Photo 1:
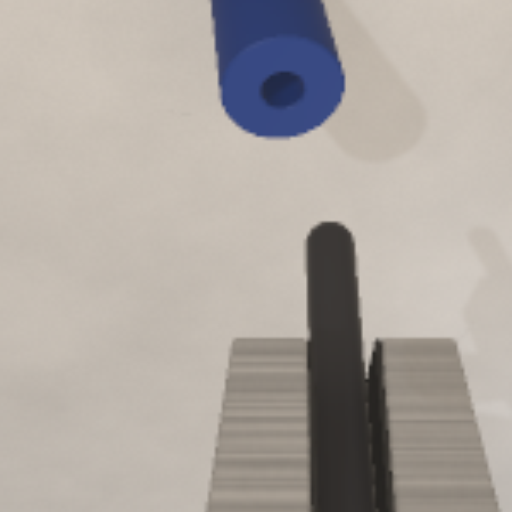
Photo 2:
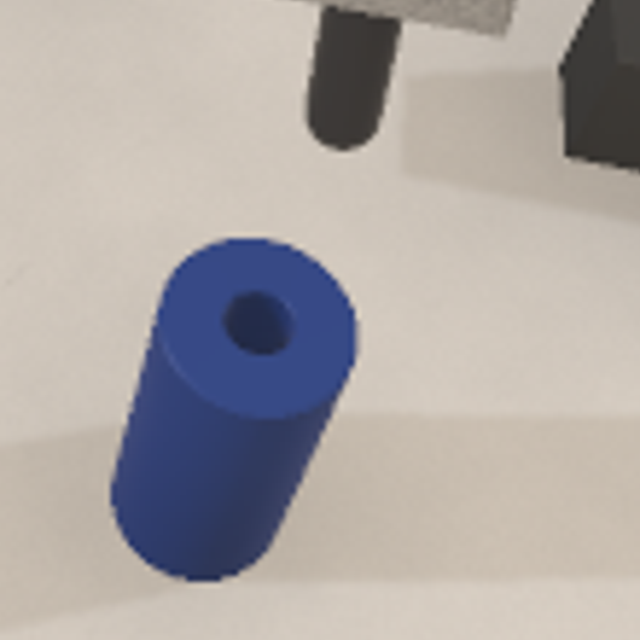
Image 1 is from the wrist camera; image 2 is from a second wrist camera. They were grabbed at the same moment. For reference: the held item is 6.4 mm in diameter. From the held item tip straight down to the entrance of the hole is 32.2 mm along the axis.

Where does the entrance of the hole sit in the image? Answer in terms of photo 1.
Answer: x=283, y=91
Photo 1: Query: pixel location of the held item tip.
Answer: x=329, y=226
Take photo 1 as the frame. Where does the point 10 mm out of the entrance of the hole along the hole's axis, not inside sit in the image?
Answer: x=290, y=129
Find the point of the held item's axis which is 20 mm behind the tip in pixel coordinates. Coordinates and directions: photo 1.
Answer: x=336, y=362
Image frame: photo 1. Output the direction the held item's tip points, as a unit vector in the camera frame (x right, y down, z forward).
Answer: [0.00, -0.74, 0.67]
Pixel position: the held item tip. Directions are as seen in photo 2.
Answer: x=337, y=139
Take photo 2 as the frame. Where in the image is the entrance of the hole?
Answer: x=260, y=321
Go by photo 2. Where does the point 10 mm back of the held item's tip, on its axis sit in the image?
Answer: x=356, y=46
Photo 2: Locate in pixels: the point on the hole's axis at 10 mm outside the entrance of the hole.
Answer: x=280, y=264
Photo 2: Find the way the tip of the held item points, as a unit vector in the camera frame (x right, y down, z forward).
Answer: [-0.13, 0.81, 0.57]
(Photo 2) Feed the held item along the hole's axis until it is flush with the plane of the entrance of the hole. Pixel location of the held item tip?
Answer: x=262, y=345
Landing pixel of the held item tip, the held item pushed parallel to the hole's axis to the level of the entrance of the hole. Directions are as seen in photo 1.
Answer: x=298, y=85
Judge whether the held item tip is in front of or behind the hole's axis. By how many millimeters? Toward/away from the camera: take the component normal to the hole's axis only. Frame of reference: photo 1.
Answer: In front, 1 mm
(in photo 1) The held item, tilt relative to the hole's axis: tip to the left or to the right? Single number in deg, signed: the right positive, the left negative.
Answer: 7
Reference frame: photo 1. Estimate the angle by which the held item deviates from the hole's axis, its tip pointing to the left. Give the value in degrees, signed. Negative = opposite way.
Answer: -7
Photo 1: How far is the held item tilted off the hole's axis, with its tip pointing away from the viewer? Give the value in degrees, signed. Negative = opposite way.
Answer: -6
